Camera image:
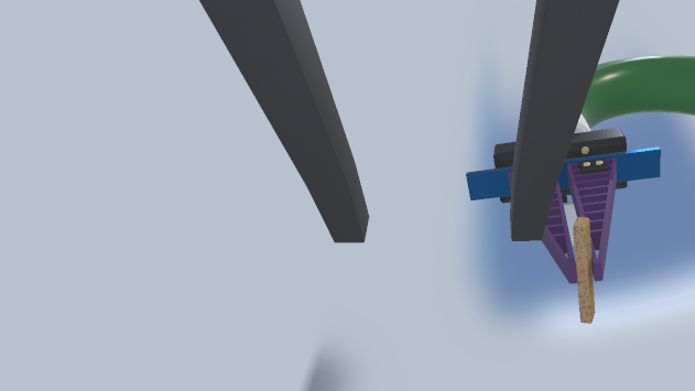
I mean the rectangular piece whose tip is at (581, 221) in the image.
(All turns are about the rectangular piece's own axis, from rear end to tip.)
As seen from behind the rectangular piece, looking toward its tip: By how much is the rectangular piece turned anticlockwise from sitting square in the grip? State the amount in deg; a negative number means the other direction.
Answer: +20
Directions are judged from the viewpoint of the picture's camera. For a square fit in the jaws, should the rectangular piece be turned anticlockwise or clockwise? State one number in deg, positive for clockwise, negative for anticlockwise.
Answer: -20
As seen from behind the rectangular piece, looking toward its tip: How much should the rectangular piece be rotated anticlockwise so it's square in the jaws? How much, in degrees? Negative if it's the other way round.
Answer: -20
